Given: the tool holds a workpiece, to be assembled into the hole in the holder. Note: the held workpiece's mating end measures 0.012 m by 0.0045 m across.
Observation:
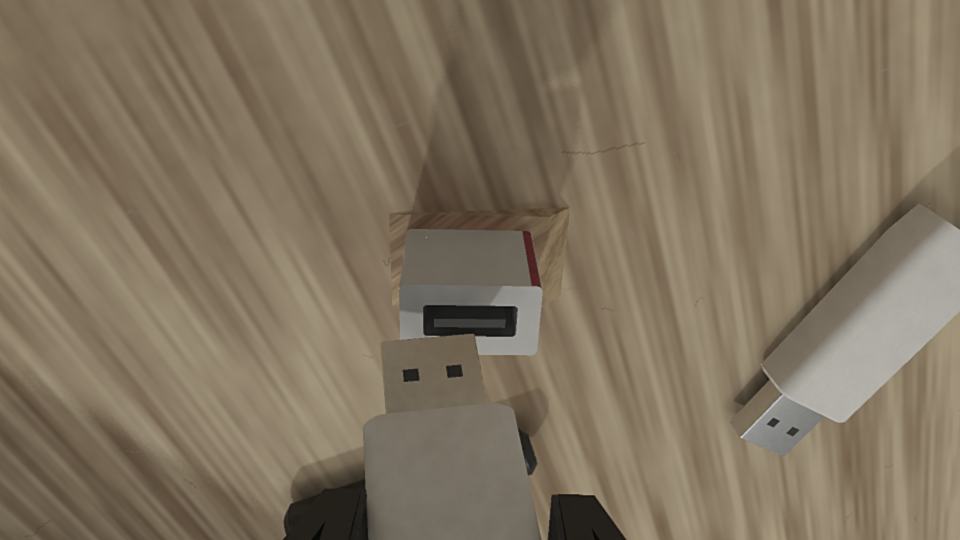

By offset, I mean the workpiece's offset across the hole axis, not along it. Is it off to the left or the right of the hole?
left

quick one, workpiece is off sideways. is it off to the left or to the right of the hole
to the left

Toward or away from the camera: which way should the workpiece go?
Toward the camera

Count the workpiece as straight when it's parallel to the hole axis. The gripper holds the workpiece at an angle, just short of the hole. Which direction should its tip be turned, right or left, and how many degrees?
Right, 8 degrees

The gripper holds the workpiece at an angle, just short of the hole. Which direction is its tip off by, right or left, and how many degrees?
Left, 8 degrees

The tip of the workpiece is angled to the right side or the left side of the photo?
It is angled to the left side.

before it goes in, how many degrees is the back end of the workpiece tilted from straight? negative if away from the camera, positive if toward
-16°

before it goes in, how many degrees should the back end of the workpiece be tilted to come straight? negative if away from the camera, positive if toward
+16°

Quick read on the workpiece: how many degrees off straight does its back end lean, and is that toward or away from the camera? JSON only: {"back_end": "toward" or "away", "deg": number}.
{"back_end": "away", "deg": 16}
